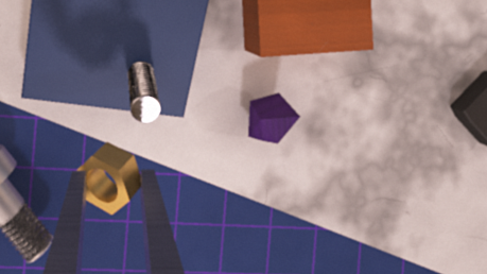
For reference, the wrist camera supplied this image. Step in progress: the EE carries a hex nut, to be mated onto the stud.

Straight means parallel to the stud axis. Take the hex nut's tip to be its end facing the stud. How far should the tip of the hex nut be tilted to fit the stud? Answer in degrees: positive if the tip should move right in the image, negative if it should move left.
-32°

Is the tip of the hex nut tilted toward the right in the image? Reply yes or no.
yes

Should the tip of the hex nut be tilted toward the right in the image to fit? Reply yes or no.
no

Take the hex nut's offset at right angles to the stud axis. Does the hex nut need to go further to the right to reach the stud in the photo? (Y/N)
Y

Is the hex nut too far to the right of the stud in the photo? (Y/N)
N

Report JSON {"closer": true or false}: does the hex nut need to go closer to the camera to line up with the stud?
{"closer": true}
